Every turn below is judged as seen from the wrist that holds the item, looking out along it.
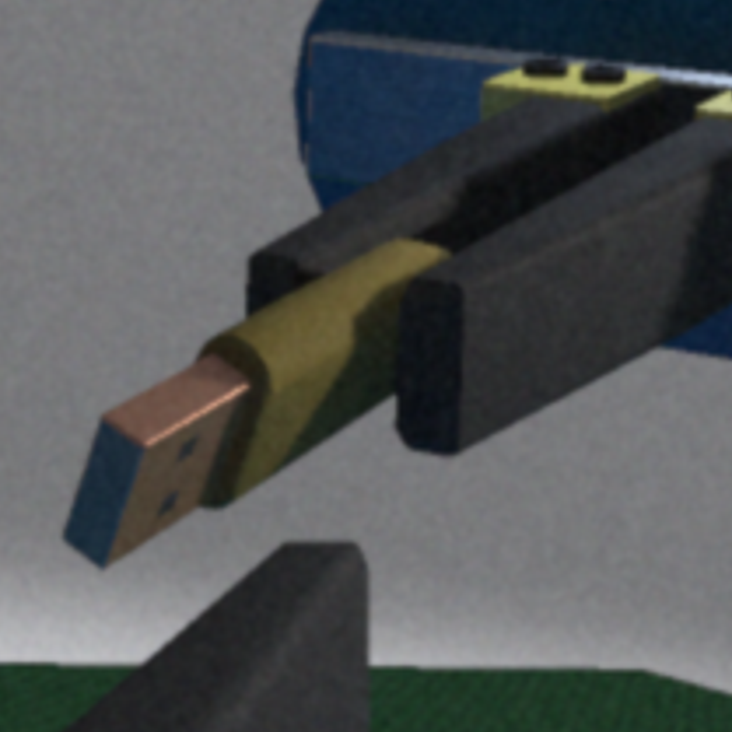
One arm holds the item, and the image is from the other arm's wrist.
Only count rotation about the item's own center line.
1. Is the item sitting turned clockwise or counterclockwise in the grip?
Counterclockwise
